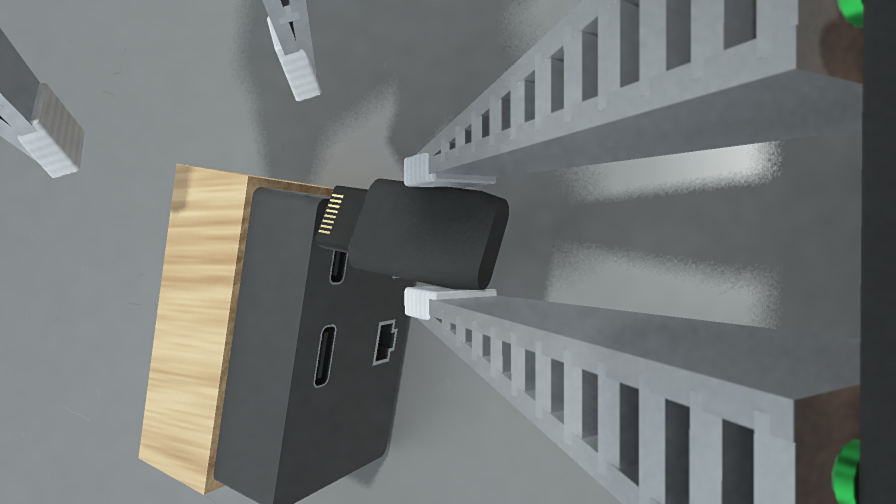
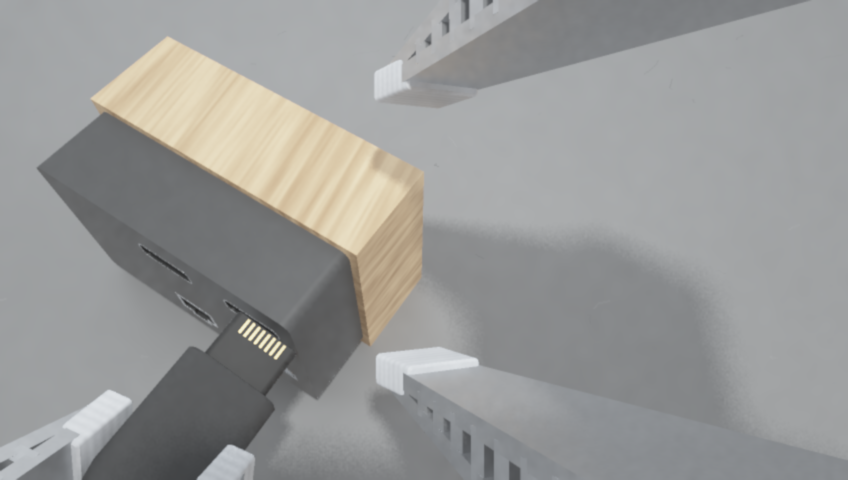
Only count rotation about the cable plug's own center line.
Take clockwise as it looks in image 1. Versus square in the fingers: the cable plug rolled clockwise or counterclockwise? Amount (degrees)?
Clockwise, 21°
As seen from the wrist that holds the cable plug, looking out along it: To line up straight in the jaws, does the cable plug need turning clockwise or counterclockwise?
Counterclockwise
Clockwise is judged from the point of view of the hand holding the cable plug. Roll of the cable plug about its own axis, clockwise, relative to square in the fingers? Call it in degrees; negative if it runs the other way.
21
